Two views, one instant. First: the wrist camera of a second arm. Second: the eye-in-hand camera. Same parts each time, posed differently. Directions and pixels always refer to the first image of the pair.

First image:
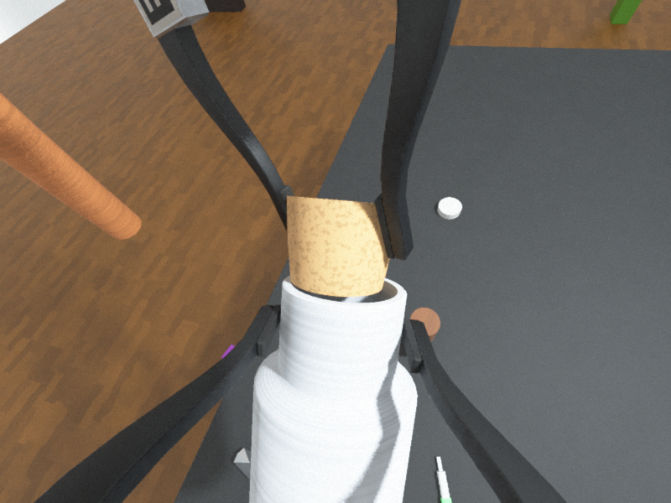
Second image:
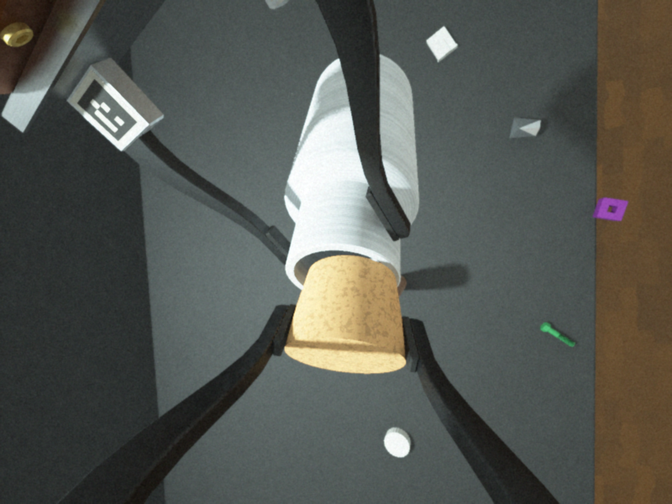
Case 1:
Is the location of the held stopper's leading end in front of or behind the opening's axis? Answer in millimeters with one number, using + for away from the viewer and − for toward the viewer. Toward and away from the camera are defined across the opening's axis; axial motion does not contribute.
+1.9
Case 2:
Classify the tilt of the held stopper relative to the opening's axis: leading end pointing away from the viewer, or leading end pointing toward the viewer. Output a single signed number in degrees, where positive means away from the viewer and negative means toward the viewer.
0
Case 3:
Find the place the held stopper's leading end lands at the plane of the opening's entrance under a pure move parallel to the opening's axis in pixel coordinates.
(336, 281)

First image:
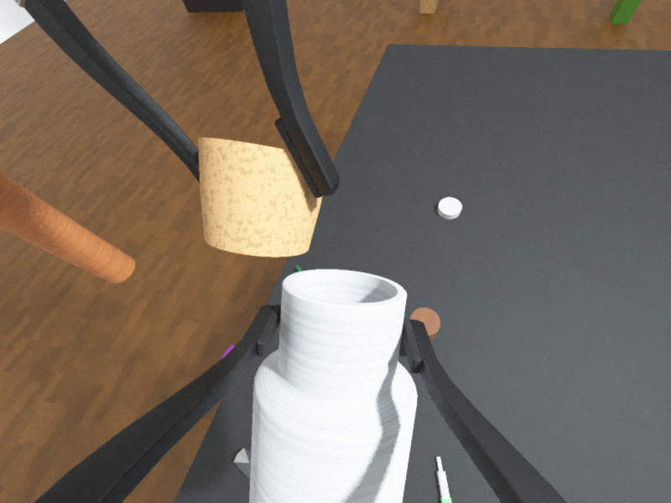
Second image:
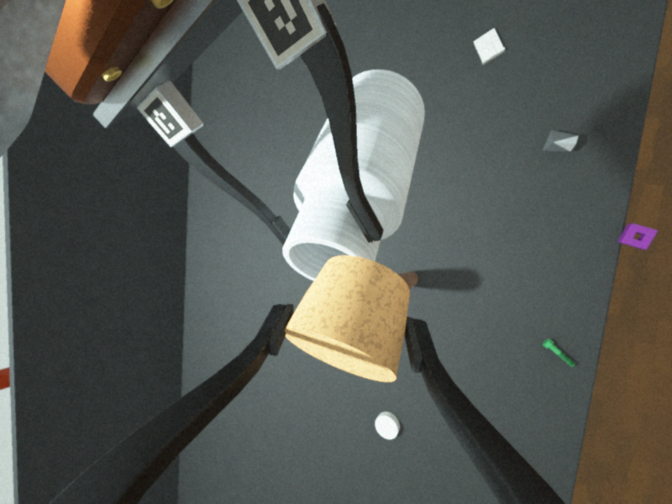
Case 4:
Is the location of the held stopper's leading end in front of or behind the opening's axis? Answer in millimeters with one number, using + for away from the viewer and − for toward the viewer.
-1.3
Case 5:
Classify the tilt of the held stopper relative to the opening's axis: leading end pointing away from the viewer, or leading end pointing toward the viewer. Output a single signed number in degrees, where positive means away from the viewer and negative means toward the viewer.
+4
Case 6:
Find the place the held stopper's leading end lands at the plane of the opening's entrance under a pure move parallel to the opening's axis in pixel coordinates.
(257, 280)

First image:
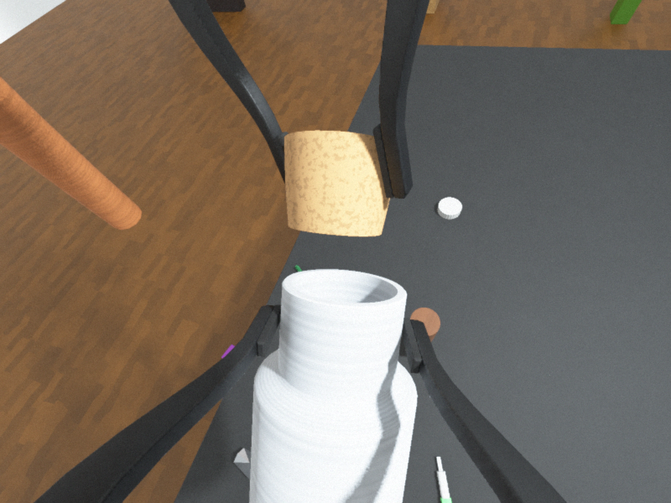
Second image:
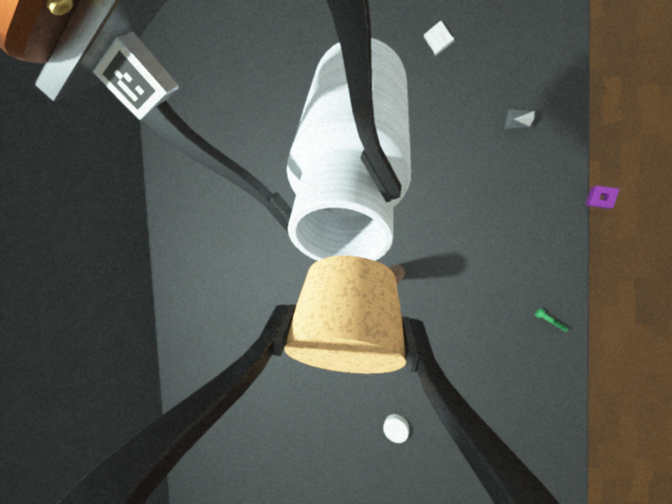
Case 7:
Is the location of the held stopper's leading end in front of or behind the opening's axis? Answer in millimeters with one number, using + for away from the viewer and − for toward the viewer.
+3.5
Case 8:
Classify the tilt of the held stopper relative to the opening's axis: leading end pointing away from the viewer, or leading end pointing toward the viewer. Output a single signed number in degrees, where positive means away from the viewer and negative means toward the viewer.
0
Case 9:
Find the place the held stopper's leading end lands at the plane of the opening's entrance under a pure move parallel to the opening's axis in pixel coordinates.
(330, 279)

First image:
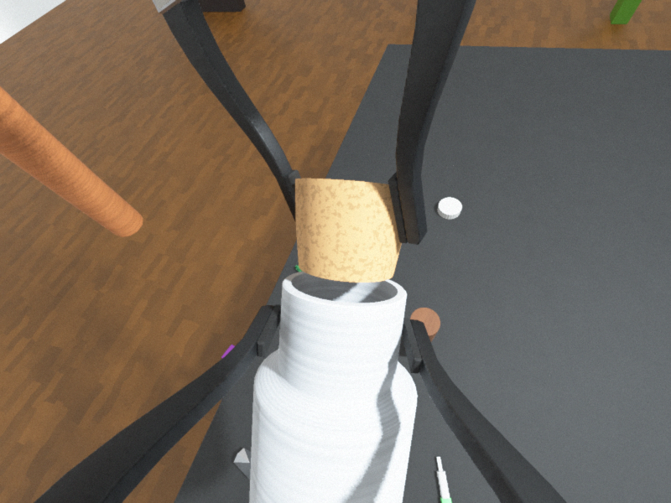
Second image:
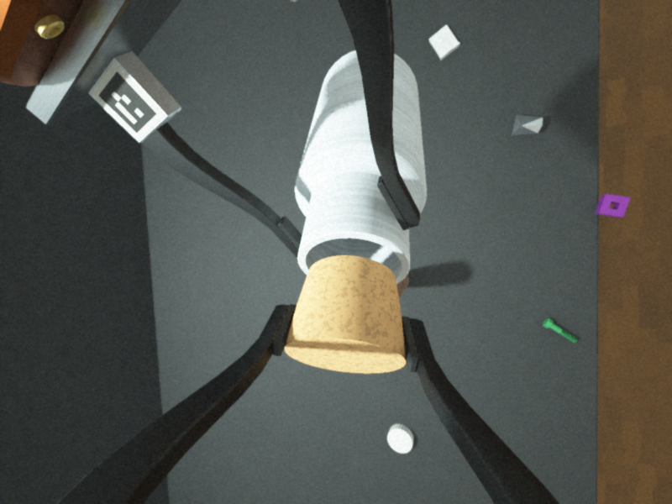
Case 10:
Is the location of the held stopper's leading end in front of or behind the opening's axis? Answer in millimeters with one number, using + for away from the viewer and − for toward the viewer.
0.0
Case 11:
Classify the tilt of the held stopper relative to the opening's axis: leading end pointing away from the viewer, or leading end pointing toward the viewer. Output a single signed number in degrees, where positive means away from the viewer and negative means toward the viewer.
0
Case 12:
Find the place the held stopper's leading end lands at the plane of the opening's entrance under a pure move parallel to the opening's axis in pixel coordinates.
(344, 284)

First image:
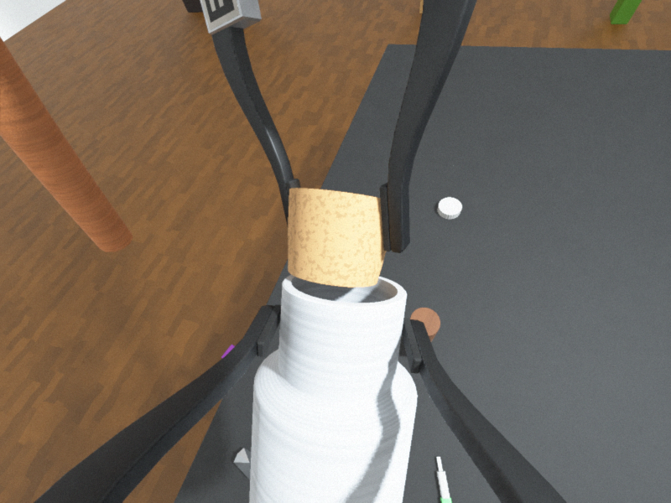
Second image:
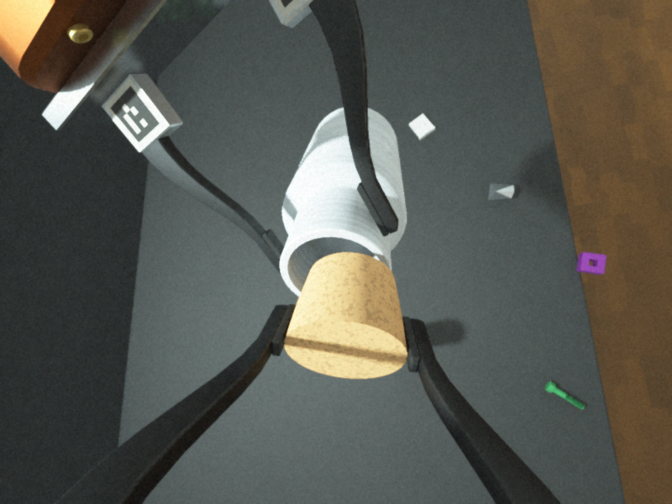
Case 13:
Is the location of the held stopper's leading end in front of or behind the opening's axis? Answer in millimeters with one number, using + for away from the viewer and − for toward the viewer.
+4.6
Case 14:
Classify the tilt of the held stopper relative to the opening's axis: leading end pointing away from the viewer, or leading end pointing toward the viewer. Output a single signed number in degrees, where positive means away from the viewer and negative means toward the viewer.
-4
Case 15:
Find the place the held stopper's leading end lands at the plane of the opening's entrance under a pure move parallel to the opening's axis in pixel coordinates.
(332, 279)

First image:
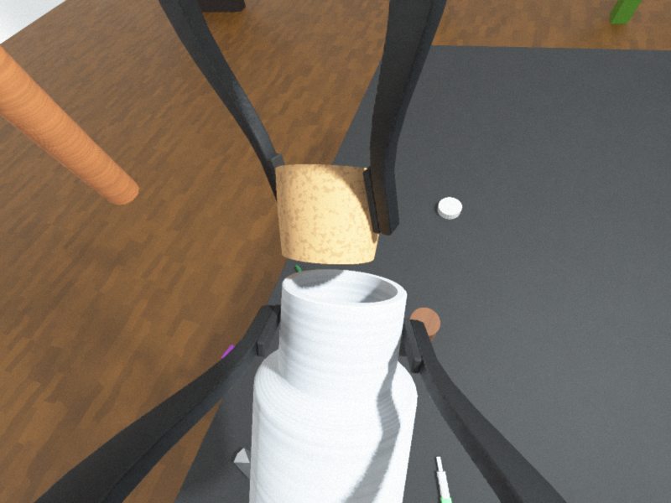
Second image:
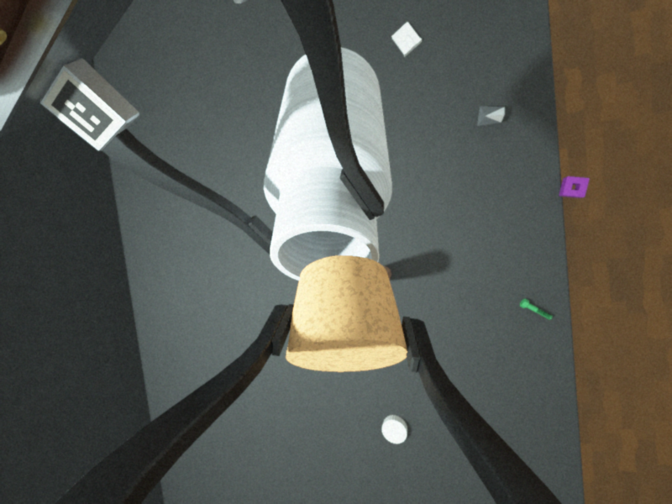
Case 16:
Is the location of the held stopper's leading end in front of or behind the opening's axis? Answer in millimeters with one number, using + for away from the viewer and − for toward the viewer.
+3.3
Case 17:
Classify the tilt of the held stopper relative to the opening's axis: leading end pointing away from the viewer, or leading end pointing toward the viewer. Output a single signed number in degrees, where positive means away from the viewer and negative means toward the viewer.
-1
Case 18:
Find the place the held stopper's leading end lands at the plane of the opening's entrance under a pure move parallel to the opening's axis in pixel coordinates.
(326, 279)
